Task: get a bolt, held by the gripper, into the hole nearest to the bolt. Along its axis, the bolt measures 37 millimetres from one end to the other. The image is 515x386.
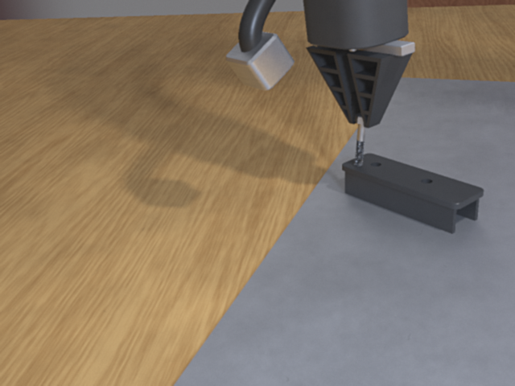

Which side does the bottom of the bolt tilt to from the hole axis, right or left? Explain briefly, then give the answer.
Bottom at (358, 164)
30 mm back along its center line: (362, 124)
If it were straight, that would be at (358, 124)
The difference has a component of 4.1 px right
At about 1.48 px/mm, that's 4.1 / 1.48 = 2.8 mm
Its back end leans asin(2.8 / 30) = 5° that way, so its bottom points left
Answer: Left
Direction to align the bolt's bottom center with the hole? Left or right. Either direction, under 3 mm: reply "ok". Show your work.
Bottom at (358, 164), hole at (375, 164)
Gap along the axis ≈ 0.4 mm
Pushed straight in, it lands at (358, 165)
Its miss has a component of 17.6 px left
Scale that way ≈ 1.44 px/mm
Offset = 17.6 / 1.44 = 12.2 mm
Answer: Right
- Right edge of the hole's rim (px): (381, 164)
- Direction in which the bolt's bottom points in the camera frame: [-0.03, 0.90, 0.43]
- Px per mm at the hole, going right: 1.4
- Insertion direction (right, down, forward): [0.06, 0.91, 0.42]
